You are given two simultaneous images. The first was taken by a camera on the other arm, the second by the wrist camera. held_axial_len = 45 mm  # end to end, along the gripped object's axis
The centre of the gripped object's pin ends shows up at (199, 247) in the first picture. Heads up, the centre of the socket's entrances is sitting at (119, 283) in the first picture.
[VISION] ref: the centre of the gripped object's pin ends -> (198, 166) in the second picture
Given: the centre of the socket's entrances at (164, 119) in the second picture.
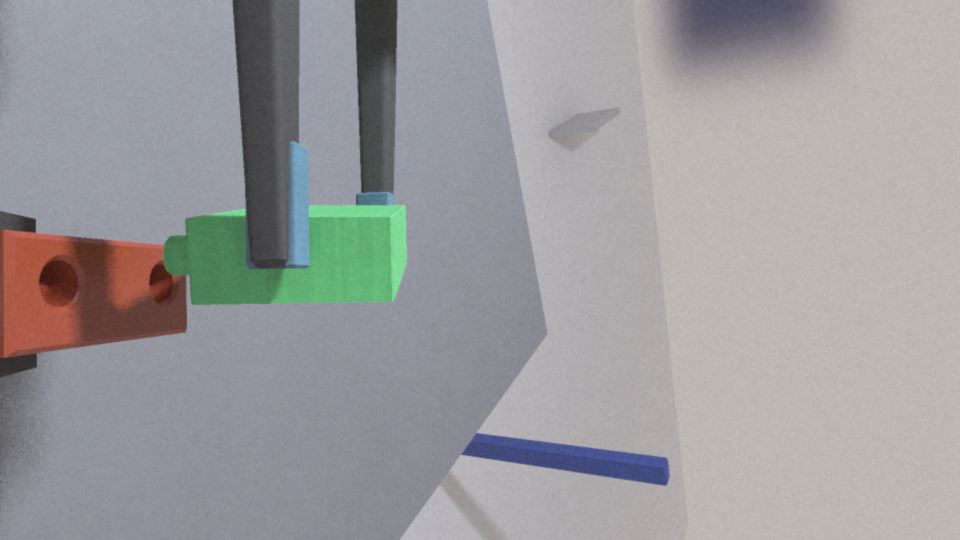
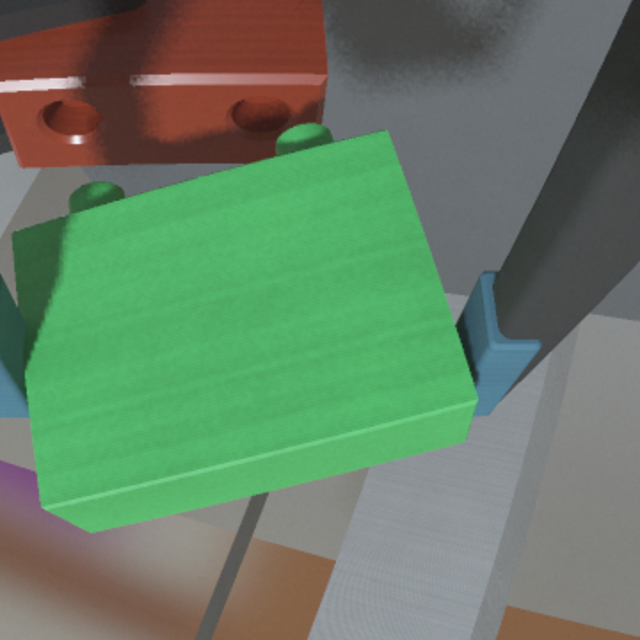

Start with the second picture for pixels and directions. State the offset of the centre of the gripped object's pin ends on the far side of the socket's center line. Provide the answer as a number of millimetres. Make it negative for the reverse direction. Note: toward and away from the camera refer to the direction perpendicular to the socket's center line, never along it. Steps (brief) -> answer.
The second picture: leading end at (198, 166), socket at (164, 119)
The first picture: leading end at (199, 247), socket at (119, 283)
Let g be the gap along the axis, d the offset away from the second picture's camera, and s the offset to the right in the second picture
s ≈ 5.3 mm
In the second picture it looks 6.3 mm out along the axis: 0.77 g + 0.64 d - 0.02 s = 6.3
In the first picture it looks -7.8 mm across the axis (down is positive): 0.99 d + 0.1 s = -7.8
Solving: g = 15.3 mm, d = -8.4 mm
Answer: -8.4
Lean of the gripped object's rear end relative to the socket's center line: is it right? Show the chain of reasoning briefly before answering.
Leading end at (198, 166)
30 mm back along its center line: (240, 358)
If it were straight, that would be at (192, 362)
The difference has a component of 47.4 px right
At about 8.03 px/mm, that's 47.4 / 8.03 = 5.9 mm
Its rear end leans asin(5.9 / 30) = 11° that way, so its leading end points left
Answer: Yes
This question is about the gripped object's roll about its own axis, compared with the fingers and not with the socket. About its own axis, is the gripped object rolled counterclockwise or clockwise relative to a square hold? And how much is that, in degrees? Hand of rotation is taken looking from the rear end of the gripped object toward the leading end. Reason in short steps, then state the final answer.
Across its leading end, its midline runs from (70, 203) to (329, 132)
Square in the fingers, that would run from (64, 190) to (329, 145)
So it's rolled about 10° counterclockwise
Answer: Counterclockwise, 10°
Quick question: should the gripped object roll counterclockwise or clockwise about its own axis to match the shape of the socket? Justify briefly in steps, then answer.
Across its leading end, its midline runs from (70, 203) to (329, 132)
Matched to the socket, that would run from (64, 190) to (329, 145)
So it's rolled about 10° counterclockwise
Answer: Clockwise
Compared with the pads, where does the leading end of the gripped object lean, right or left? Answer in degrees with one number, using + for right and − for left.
-11
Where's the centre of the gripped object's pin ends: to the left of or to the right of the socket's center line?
Right
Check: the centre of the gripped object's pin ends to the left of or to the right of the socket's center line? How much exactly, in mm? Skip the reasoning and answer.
Right, 5.3 mm
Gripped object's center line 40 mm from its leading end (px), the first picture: (377, 245)
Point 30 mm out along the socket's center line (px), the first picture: (248, 280)
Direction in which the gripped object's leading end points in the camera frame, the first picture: [-1.00, 0.01, -0.07]
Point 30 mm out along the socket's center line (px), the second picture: (155, 285)
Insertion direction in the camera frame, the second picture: [-0.01, -0.93, 0.37]
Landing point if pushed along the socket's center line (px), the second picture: (201, 86)
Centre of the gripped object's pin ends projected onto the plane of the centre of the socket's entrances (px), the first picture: (138, 249)
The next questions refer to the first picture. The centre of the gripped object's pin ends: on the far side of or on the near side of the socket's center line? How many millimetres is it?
Far side, 6.4 mm
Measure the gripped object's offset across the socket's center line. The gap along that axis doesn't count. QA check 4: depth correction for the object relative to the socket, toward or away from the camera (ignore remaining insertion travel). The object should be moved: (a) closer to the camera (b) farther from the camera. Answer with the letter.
a
